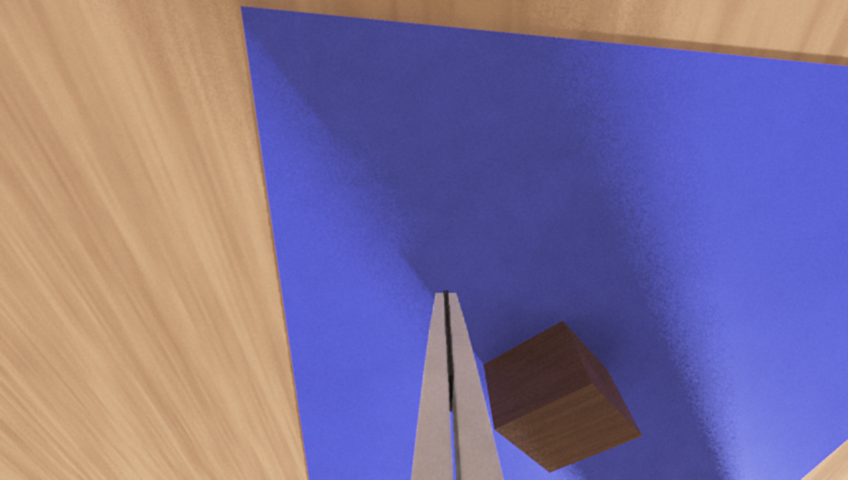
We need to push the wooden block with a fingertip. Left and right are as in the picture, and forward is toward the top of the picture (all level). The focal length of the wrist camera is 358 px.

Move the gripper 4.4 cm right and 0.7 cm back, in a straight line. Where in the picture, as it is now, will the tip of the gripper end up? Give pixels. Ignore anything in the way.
(576, 325)

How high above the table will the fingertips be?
2.6 cm

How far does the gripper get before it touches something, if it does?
All the way
